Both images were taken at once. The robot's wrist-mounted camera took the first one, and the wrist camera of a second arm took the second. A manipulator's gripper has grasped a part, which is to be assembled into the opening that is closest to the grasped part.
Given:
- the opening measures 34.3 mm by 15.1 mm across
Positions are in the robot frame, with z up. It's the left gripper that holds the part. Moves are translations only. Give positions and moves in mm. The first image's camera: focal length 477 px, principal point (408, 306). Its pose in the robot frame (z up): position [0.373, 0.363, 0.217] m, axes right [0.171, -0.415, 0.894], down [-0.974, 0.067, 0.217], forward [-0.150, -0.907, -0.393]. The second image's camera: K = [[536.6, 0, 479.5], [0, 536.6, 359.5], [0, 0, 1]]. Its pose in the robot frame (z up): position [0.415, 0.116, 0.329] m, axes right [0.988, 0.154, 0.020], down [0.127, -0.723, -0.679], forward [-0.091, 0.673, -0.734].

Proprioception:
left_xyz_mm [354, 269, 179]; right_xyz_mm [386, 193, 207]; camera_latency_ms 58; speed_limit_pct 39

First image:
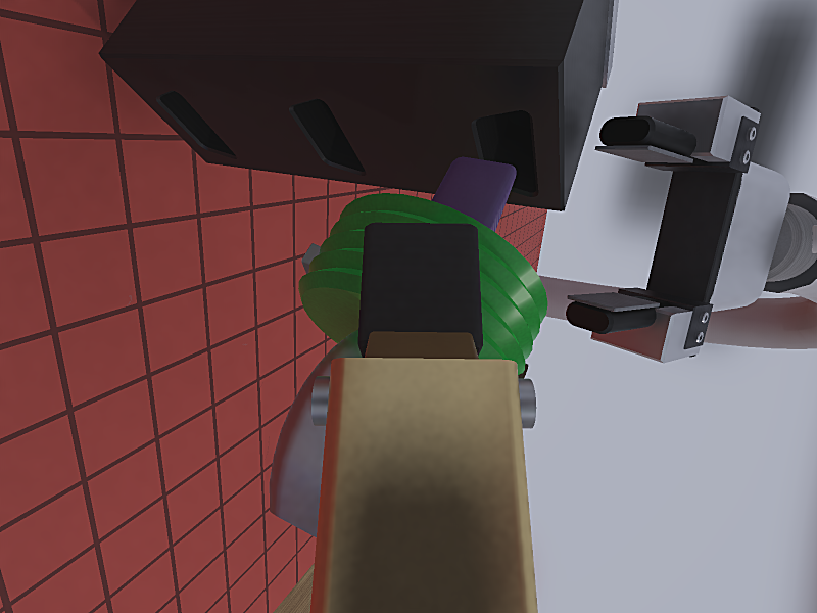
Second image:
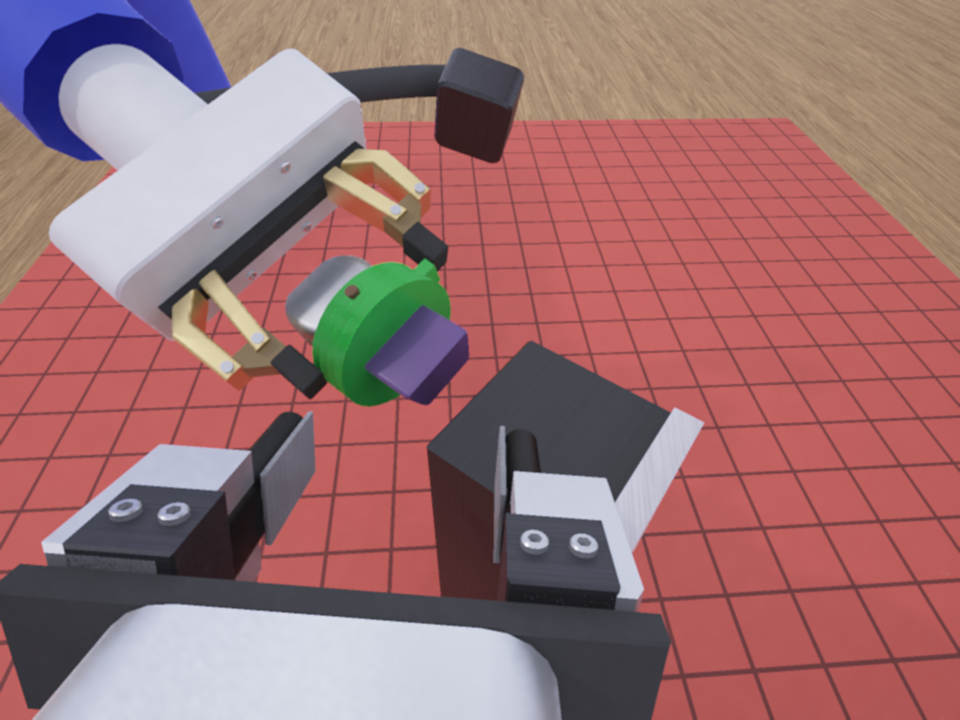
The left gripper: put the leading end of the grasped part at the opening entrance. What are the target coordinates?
[369, 248, 179]
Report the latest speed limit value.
39%
